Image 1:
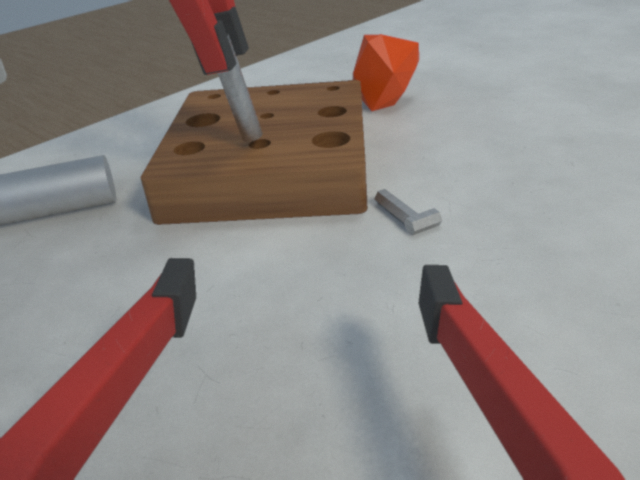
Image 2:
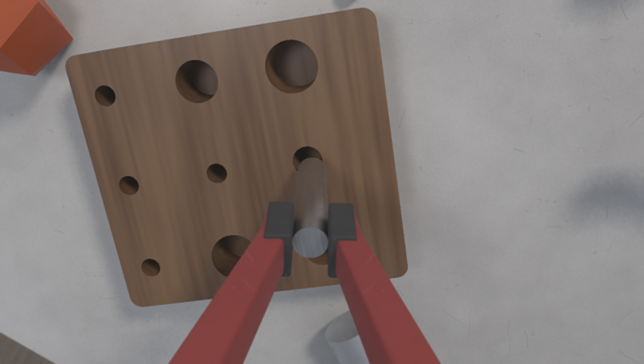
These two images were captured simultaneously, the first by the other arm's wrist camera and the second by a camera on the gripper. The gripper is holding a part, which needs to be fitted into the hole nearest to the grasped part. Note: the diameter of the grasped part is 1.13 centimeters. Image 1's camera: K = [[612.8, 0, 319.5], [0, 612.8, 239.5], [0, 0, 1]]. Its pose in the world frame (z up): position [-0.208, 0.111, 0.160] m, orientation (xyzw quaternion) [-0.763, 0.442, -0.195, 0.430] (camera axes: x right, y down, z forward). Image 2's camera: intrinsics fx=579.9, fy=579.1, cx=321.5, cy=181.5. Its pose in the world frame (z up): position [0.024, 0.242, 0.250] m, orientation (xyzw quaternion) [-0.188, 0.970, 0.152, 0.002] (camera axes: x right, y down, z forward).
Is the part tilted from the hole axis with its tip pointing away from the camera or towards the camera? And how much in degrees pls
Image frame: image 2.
8 degrees towards
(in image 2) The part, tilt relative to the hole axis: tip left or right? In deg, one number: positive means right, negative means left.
-6
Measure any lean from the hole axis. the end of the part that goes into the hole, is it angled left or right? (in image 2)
left
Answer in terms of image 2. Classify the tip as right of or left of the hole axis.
Right
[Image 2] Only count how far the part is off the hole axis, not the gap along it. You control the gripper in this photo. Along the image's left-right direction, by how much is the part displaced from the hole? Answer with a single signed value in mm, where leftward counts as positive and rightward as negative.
-3 mm
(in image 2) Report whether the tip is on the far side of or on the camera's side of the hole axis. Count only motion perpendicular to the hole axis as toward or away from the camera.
Far side
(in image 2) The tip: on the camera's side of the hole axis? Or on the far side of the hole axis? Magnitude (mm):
2 mm to the far side
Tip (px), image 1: (252, 136)
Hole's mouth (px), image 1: (259, 143)
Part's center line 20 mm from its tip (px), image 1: (239, 101)
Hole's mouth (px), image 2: (307, 160)
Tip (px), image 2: (312, 170)
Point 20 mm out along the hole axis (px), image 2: (303, 174)
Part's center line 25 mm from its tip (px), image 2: (311, 200)
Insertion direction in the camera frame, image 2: [0.06, -0.30, 0.95]
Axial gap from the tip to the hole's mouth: 5 mm
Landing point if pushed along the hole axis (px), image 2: (313, 166)
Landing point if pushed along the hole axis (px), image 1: (253, 145)
